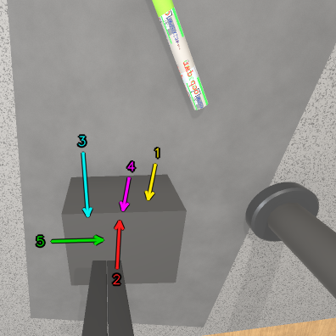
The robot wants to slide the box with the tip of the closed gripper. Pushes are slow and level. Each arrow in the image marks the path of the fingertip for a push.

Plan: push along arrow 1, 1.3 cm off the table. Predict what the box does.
It slides, and turns clockwise by about 10° (seen from above).
